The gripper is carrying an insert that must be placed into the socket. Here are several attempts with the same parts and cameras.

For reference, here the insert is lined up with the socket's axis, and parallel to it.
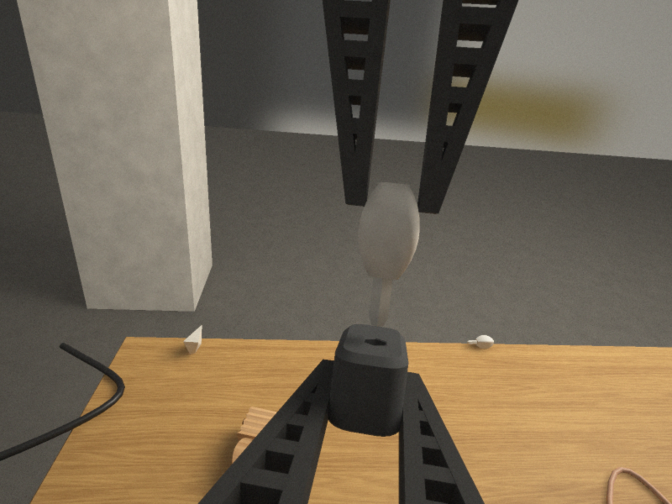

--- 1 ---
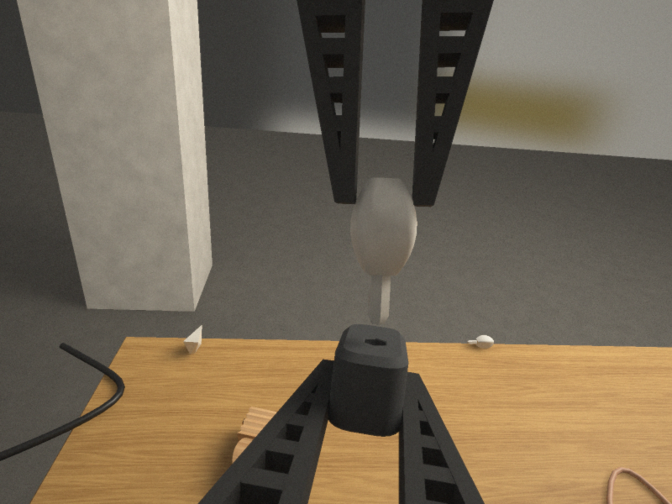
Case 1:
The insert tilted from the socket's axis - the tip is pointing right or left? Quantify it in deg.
4 degrees right
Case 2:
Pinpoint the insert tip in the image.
[377, 323]
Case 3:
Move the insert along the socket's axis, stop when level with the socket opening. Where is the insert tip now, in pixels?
[375, 344]

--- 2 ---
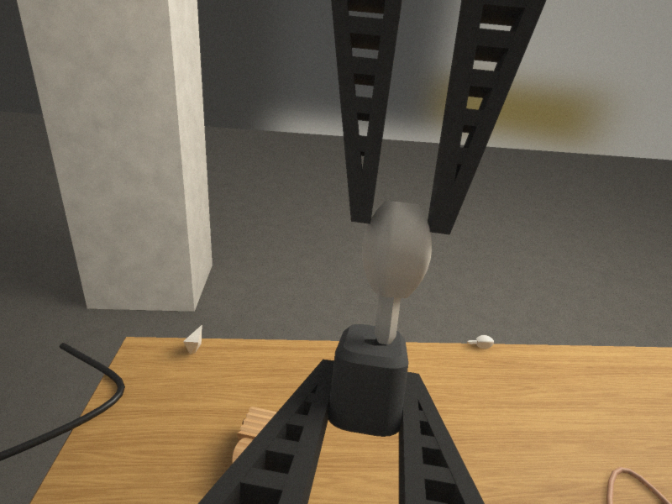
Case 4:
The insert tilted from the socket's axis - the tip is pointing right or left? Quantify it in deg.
0 degrees
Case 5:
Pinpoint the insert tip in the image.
[384, 342]
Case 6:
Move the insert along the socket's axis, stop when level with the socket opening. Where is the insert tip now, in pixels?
[384, 343]

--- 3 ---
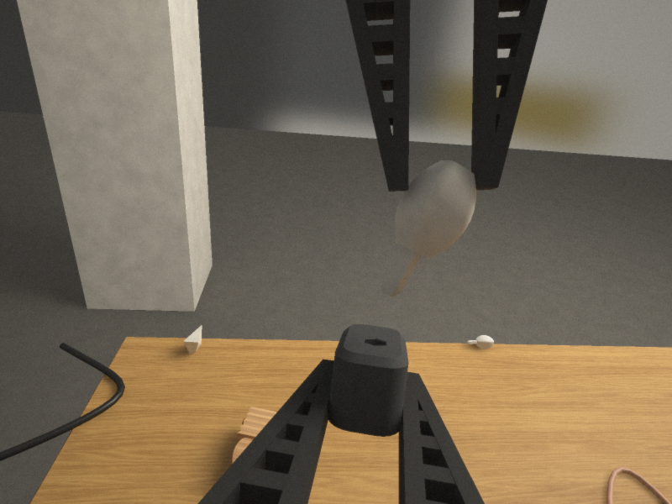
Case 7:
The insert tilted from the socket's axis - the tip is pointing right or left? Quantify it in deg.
22 degrees left
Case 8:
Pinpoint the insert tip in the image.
[387, 293]
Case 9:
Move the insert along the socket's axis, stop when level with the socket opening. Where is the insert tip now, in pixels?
[381, 342]

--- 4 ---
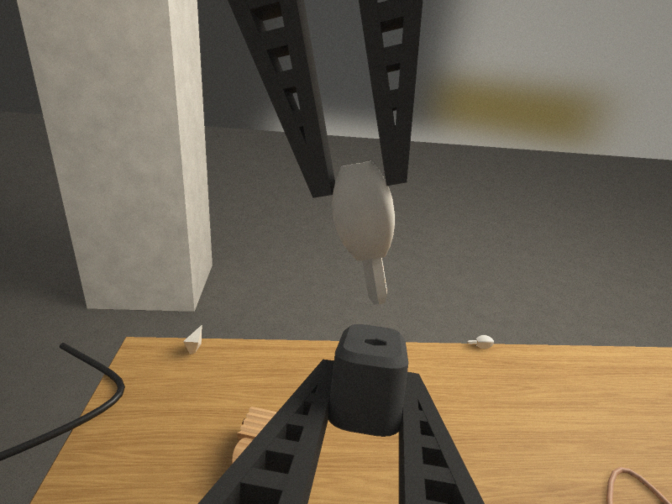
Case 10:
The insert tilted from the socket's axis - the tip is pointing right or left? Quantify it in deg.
15 degrees right
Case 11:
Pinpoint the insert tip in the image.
[379, 302]
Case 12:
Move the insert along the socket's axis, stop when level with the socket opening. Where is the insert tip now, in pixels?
[374, 339]

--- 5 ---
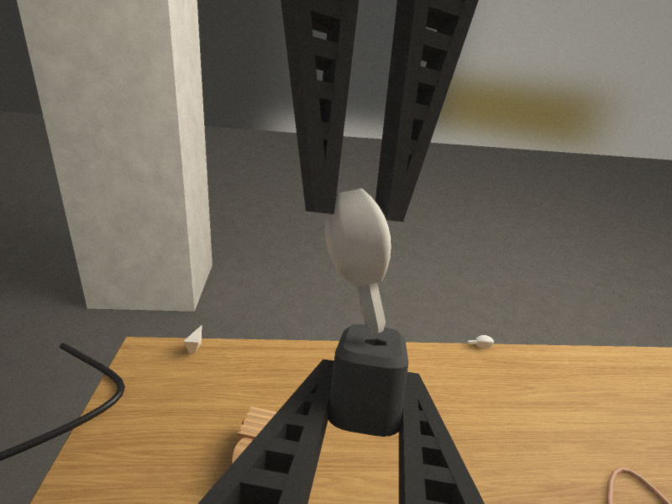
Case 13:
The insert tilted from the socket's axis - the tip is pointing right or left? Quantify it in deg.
19 degrees right
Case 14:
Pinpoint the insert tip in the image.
[376, 331]
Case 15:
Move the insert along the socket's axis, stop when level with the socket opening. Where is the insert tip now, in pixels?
[375, 343]

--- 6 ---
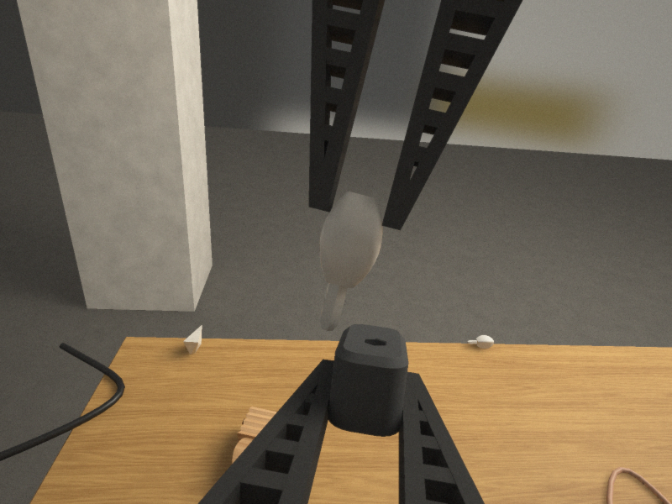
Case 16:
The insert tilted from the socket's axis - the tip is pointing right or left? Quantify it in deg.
8 degrees left
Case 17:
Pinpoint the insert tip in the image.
[326, 328]
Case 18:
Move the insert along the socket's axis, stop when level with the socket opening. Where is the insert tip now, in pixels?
[326, 334]

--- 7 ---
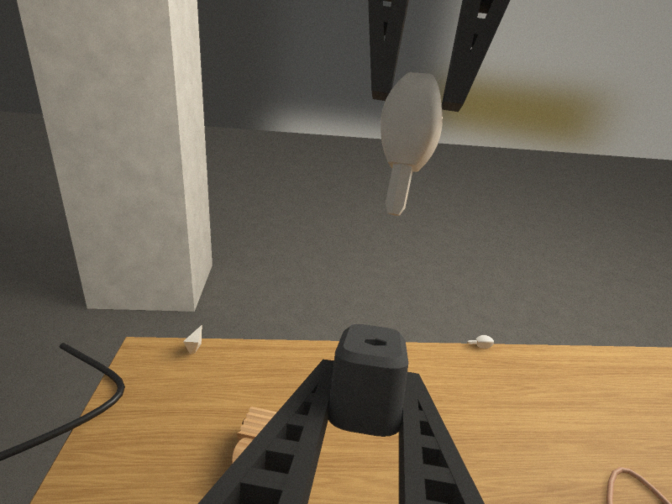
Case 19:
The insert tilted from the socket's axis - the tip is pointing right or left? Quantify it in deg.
5 degrees left
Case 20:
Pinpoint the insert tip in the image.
[393, 214]
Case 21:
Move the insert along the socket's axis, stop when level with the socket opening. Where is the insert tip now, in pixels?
[378, 338]
